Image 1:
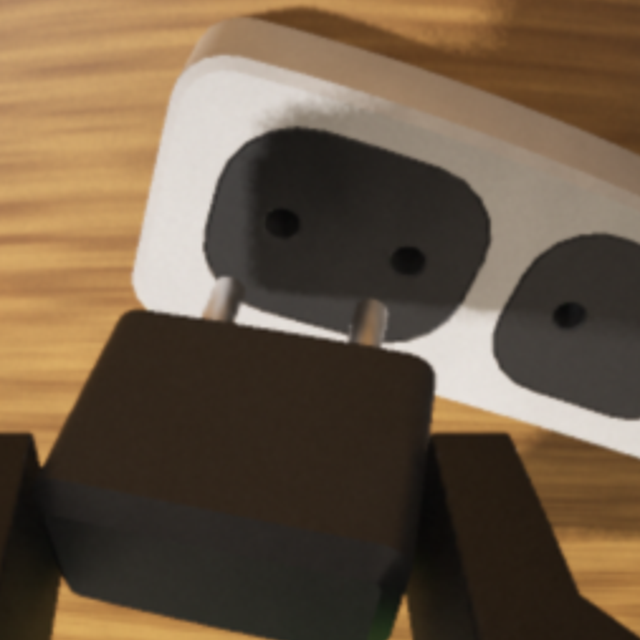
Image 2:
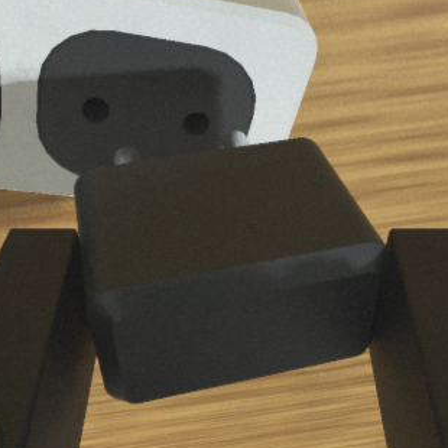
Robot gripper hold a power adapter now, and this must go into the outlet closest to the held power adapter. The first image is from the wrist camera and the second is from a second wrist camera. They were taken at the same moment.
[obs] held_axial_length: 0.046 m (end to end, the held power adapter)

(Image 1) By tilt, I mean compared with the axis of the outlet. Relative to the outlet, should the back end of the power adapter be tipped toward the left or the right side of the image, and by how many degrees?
Toward the right side, 7.5 degrees
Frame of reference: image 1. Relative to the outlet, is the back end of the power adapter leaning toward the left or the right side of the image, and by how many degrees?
Toward the left side, 7.5 degrees
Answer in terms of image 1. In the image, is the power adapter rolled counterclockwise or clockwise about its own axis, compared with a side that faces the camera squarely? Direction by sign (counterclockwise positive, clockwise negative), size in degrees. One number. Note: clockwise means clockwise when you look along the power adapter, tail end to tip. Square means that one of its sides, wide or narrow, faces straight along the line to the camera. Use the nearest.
10.6
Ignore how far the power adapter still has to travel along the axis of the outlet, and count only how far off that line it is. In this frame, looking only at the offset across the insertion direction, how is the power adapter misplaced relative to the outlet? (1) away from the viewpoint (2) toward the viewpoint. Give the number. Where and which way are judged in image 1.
1
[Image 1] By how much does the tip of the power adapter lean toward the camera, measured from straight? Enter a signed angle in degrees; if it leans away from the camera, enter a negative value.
3.7°
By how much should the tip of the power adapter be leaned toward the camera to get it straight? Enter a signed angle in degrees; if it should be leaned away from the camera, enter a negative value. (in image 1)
-3.7°
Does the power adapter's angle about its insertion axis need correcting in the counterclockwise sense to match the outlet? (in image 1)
No.
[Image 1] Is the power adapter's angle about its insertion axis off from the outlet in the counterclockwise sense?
Yes.
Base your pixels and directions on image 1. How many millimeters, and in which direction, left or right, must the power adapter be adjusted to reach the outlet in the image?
5.7 mm, right
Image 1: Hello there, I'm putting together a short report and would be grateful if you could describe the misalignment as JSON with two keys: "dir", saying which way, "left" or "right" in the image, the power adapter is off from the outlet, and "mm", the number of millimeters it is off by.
{"dir": "left", "mm": 5.7}
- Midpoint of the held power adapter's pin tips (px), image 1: (300, 297)
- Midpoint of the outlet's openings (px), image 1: (345, 243)
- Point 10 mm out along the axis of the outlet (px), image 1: (344, 282)
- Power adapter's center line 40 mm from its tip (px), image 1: (223, 545)
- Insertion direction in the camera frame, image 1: [0.12, -0.73, 0.67]
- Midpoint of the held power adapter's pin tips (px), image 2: (181, 148)
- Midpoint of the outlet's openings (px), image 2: (147, 118)
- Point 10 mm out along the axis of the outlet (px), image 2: (148, 148)
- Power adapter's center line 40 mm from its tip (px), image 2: (239, 308)
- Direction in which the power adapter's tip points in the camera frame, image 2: [-0.25, -0.63, 0.73]
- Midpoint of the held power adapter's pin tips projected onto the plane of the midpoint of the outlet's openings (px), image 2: (176, 109)
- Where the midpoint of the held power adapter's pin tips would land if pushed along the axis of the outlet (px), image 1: (305, 248)
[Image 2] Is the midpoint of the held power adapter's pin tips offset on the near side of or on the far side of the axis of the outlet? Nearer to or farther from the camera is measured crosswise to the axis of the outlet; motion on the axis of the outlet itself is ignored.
Near side
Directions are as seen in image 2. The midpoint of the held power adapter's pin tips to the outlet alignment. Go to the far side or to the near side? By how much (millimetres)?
Far side, 1.5 mm
